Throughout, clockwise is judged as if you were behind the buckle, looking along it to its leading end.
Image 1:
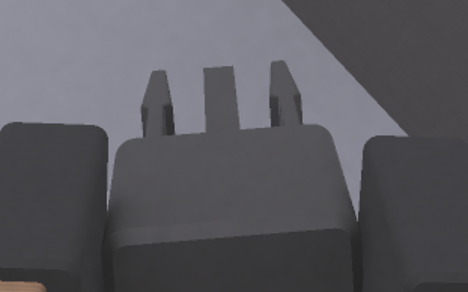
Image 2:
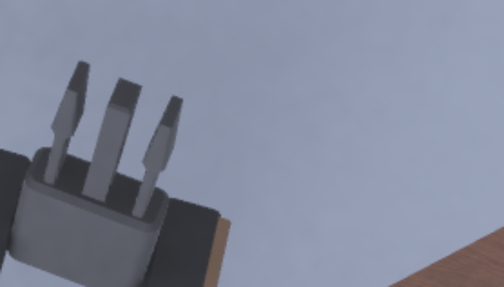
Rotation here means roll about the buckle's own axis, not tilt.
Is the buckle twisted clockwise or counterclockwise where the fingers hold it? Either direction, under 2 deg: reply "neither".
counterclockwise
